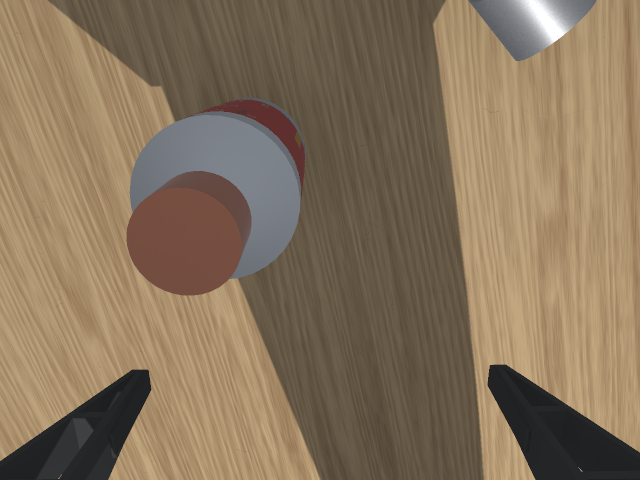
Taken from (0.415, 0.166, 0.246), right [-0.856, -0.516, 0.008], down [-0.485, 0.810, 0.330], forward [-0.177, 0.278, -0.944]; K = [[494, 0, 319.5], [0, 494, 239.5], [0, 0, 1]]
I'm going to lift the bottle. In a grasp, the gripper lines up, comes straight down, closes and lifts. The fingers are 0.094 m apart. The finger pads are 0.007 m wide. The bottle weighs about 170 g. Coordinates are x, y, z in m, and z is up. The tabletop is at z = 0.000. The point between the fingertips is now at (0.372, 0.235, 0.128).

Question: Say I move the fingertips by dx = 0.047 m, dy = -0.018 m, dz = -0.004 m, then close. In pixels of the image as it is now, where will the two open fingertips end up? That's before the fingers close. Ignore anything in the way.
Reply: (18, 241) and (381, 237)

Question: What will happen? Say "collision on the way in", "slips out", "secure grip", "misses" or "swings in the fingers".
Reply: secure grip
